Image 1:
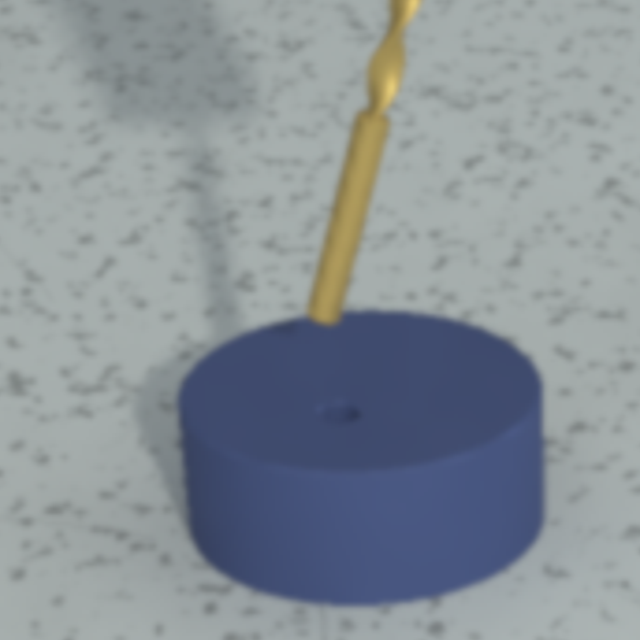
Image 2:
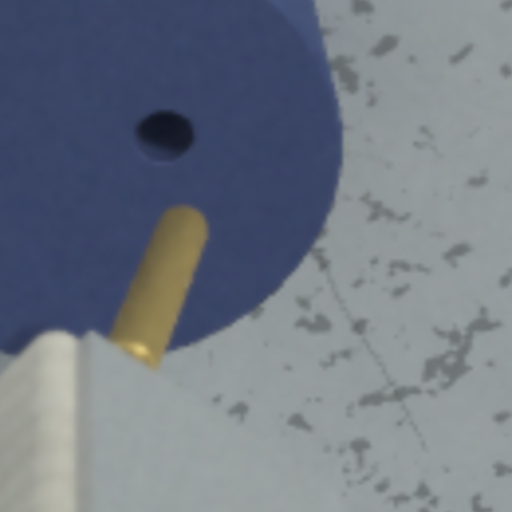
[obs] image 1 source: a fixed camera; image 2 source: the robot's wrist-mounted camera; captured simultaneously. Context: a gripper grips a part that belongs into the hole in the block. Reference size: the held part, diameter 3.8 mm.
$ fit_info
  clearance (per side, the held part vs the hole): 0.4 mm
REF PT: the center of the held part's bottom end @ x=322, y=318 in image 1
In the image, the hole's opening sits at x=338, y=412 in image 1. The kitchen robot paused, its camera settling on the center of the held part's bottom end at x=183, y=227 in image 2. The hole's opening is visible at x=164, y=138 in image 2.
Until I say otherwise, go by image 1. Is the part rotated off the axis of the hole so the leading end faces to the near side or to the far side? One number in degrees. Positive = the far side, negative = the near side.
-1

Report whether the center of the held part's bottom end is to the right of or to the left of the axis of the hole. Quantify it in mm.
1 mm left

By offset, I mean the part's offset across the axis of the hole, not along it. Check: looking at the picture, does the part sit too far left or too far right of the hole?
Too far left

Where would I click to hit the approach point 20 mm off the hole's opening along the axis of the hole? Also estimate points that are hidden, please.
x=328, y=242

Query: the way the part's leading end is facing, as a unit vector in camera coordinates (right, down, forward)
[-0.28, 0.81, 0.52]

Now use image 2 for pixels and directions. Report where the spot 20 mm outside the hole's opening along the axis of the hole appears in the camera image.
x=179, y=288

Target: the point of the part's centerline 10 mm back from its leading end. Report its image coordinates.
x=160, y=283

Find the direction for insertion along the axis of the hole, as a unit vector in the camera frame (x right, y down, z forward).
[-0.02, -0.63, 0.78]

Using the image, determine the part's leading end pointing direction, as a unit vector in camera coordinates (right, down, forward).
[0.20, -0.46, 0.86]

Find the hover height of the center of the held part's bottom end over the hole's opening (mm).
11

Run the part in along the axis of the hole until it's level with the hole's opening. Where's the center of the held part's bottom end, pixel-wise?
x=174, y=146

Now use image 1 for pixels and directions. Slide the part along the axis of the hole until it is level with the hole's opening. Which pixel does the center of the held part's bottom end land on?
x=328, y=413

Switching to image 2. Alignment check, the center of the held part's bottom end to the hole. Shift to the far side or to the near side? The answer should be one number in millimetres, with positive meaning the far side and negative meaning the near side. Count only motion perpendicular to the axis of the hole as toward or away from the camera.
-1
